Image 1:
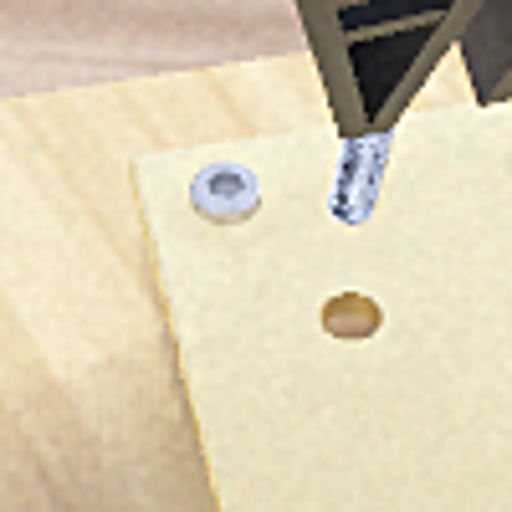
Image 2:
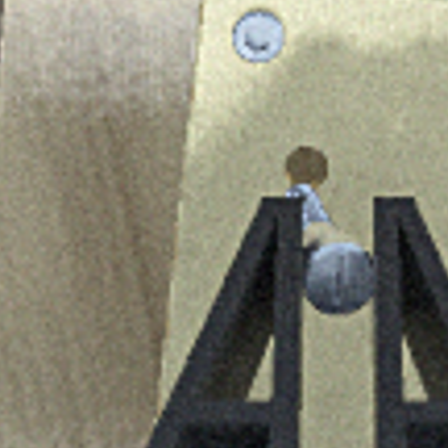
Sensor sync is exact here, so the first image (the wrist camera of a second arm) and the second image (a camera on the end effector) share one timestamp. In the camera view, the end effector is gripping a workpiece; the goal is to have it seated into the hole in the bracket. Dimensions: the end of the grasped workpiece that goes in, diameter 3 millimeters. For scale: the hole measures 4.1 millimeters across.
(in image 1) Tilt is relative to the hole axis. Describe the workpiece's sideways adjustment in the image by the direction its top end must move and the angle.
Left, 9°
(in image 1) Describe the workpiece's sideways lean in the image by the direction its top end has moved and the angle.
Right, 9°
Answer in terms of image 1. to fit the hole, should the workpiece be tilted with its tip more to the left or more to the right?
right
